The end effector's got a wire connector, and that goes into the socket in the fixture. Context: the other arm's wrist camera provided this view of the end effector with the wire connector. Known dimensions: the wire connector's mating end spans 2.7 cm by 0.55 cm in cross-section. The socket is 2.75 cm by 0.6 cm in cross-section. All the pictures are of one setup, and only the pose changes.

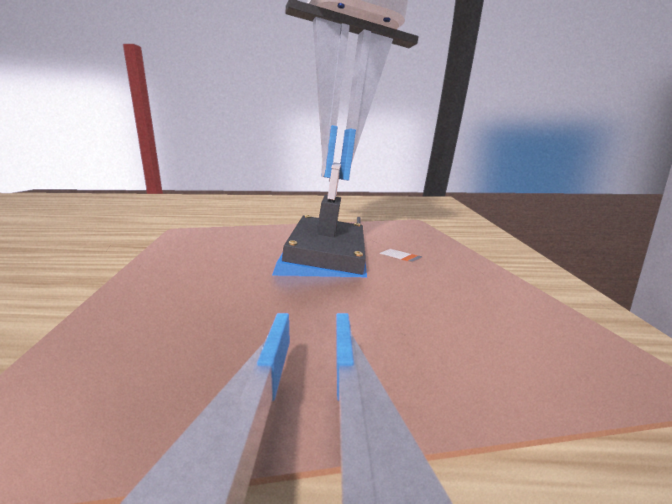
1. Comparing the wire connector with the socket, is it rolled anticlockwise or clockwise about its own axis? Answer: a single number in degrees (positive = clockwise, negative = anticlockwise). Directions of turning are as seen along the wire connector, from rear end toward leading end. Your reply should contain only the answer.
0.8
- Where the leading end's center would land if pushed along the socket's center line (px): (331, 199)
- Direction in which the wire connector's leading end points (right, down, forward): [-0.15, 0.94, 0.32]

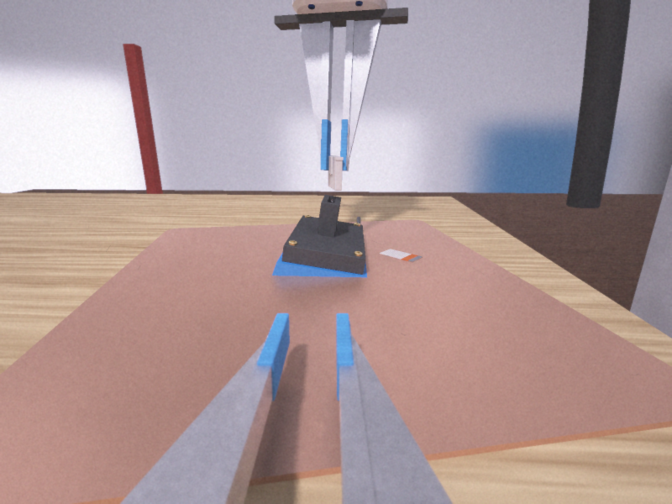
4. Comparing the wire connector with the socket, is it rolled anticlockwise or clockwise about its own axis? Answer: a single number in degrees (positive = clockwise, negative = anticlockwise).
-16.5
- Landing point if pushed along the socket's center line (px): (333, 197)
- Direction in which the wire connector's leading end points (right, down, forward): [-0.01, 0.95, 0.31]

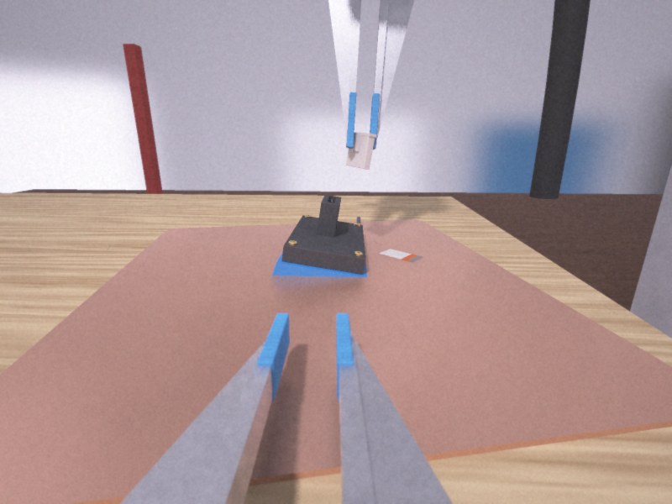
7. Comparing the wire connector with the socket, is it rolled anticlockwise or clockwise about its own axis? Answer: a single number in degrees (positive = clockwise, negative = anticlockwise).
-30.8
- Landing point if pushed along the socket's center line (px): (351, 202)
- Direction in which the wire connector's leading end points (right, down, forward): [-0.15, 0.95, 0.27]

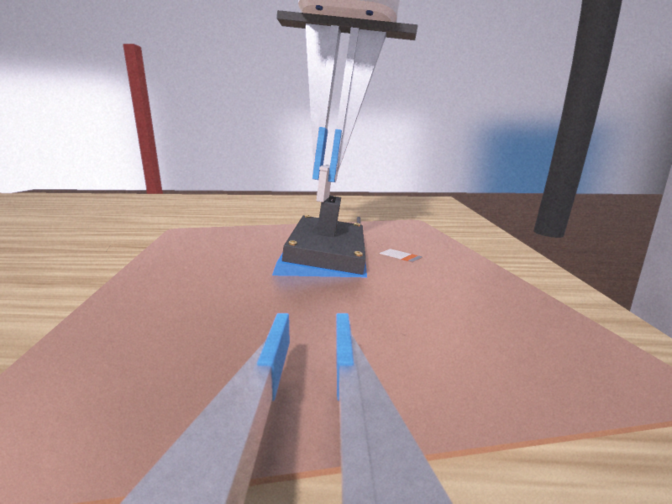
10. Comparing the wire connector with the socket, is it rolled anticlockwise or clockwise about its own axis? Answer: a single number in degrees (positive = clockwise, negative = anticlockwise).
6.2
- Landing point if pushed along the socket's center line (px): (322, 199)
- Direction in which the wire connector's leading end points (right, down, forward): [-0.13, 0.94, 0.31]

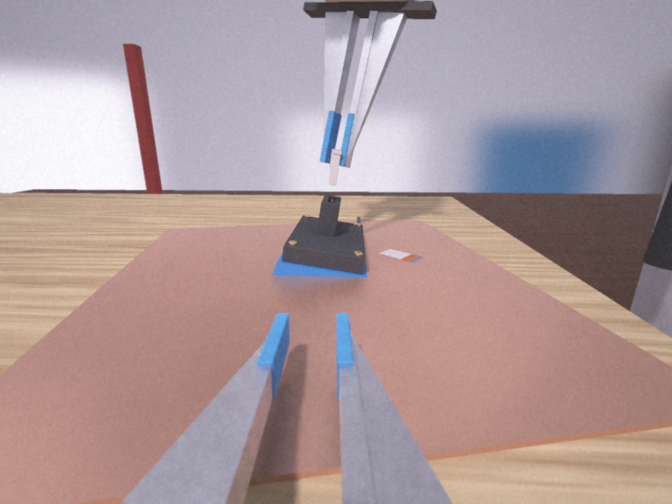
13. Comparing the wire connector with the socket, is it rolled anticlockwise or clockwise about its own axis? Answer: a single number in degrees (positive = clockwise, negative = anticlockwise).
-3.5
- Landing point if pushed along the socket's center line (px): (329, 198)
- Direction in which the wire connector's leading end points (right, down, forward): [-0.15, 0.94, 0.31]

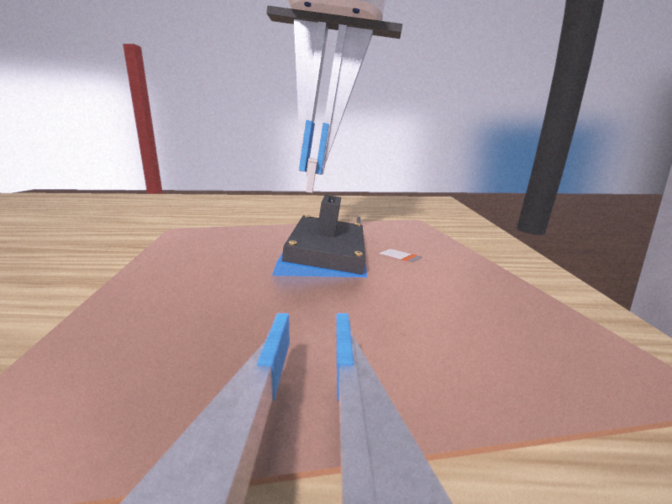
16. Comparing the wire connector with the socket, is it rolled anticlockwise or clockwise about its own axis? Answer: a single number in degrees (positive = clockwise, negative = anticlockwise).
-4.1
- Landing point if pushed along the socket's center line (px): (309, 194)
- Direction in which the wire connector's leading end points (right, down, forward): [-0.16, 0.95, 0.26]

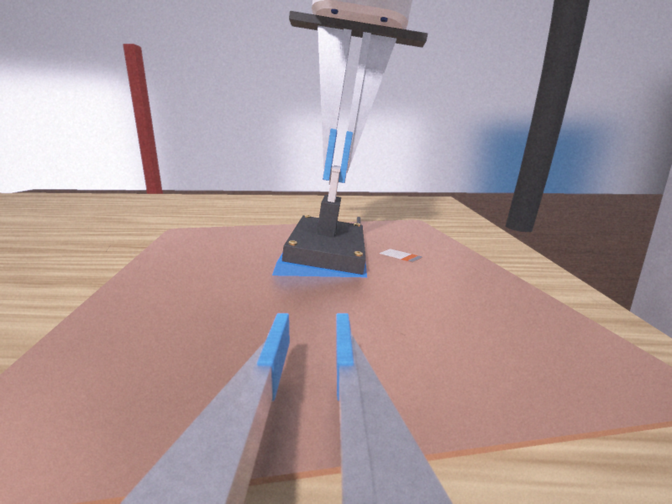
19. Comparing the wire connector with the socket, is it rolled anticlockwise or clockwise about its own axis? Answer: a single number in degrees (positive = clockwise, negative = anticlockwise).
0.0
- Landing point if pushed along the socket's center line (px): (331, 199)
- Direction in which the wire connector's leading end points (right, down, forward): [-0.15, 0.94, 0.31]

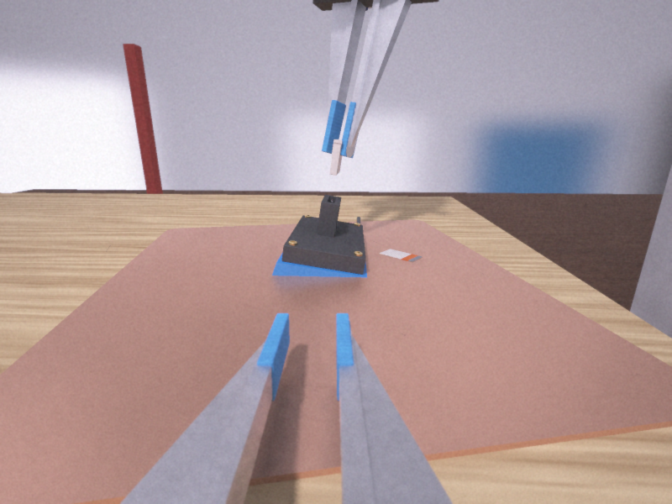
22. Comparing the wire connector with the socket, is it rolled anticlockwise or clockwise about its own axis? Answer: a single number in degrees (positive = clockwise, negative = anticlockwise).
3.2
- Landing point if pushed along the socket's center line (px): (330, 198)
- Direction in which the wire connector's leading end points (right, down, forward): [-0.15, 0.94, 0.31]
